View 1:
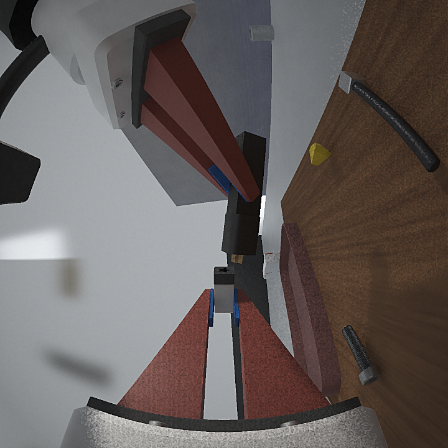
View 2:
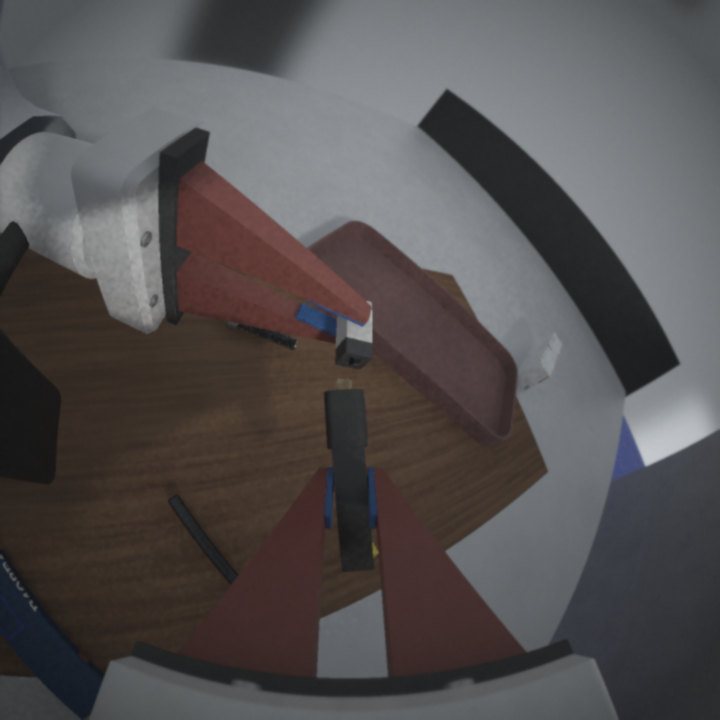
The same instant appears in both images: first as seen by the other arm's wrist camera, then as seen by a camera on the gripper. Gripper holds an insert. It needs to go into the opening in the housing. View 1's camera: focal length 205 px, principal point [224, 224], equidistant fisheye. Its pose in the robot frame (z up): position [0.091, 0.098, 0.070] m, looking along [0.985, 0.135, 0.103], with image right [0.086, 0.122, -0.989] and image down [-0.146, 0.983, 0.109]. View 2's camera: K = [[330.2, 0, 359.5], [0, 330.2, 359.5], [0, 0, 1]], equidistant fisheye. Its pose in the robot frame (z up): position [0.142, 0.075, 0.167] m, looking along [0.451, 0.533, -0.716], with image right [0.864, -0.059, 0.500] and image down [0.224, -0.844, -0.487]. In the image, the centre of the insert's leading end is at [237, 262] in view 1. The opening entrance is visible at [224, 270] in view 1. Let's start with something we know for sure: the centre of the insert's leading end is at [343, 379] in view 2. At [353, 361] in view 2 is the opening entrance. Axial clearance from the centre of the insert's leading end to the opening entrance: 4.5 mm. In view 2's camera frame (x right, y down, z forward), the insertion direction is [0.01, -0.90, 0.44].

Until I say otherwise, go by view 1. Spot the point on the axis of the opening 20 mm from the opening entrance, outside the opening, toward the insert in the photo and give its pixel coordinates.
[224, 232]

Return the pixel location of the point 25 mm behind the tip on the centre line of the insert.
[243, 213]

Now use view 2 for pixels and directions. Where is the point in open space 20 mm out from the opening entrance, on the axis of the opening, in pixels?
[352, 417]

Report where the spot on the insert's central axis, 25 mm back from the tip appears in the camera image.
[348, 450]

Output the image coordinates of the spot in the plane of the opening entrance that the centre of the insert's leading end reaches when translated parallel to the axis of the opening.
[343, 368]

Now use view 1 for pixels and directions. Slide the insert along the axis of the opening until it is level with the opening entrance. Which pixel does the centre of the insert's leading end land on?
[237, 270]

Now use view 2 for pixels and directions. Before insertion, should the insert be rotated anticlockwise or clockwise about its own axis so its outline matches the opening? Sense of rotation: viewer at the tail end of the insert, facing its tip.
clockwise

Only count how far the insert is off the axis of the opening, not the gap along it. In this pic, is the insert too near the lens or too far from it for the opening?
Too far

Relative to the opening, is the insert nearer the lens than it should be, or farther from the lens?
Farther

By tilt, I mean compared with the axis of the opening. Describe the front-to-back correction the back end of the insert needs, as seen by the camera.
Leaning toward the camera

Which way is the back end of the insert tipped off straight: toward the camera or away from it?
The back end is tipped away from the camera.

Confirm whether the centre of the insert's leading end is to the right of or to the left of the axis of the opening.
left

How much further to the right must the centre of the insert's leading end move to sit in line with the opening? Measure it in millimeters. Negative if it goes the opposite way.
+3.4

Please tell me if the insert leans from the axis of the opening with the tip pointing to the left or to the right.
left

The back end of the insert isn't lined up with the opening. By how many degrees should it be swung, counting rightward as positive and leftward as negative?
-5°
